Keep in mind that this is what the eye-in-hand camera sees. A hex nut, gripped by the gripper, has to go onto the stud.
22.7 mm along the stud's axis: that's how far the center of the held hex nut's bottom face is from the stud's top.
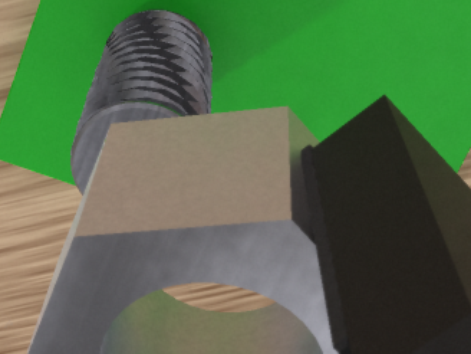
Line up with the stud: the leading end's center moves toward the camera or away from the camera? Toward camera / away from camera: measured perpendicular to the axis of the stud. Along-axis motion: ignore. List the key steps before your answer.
Leading end at (223, 239), stud at (138, 166)
Gap along the axis ≈ 22.7 mm
Pushed straight on, it lands at (222, 131)
Its miss has a component of 43.5 px toward the camera
Scale that way ≈ 6.47 px/mm
Offset = 43.5 / 6.47 = 6.7 mm
So: away

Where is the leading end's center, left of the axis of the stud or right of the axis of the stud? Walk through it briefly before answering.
Leading end at (223, 239), stud at (138, 166)
Gap along the axis ≈ 22.7 mm
Pushed straight on, it lands at (222, 131)
Its miss has a component of 80.7 px right
Scale that way ≈ 7.27 px/mm
Offset = 80.7 / 7.27 = 11.1 mm
So: right

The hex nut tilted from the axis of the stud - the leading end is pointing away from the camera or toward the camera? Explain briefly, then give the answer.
Leading end at (223, 239)
10 mm back along its center line: (217, 311)
If it were straight, that would be at (223, 305)
The difference has a component of 6.9 px away from the camera
At about 8.6 px/mm, that's 6.9 / 8.6 = 0.8 mm
Its back end leans asin(0.8 / 10) = 5° that way, so its leading end points toward the camera
So: toward
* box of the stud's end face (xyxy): [73, 108, 203, 223]
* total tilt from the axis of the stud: 5°
